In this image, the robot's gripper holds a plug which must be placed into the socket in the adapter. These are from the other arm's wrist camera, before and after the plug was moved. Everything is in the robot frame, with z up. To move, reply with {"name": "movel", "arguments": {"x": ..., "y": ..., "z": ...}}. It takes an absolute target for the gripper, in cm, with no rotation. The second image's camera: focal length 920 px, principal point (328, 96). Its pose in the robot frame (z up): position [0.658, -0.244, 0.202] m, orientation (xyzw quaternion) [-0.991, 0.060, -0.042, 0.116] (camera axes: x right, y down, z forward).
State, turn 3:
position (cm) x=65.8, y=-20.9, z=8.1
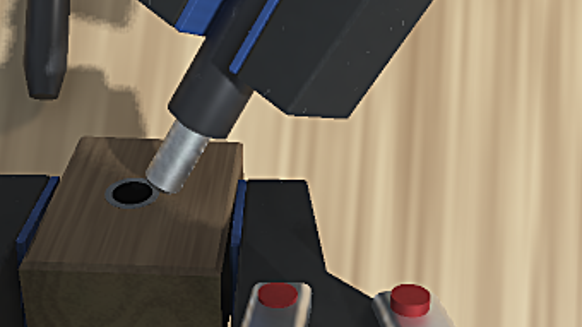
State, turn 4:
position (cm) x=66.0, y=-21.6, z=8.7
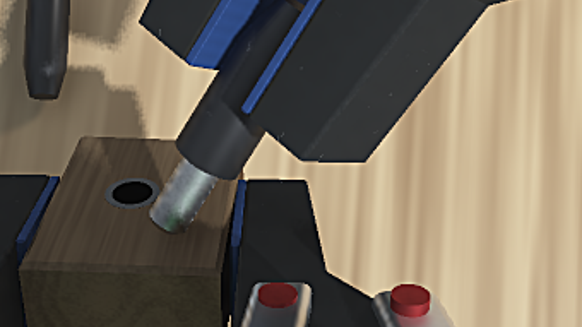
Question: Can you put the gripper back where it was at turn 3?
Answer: {"name": "movel", "arguments": {"x": 65.8, "y": -20.9, "z": 8.1}}
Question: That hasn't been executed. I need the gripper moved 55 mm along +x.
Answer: {"name": "movel", "arguments": {"x": 71.5, "y": -21.6, "z": 8.7}}
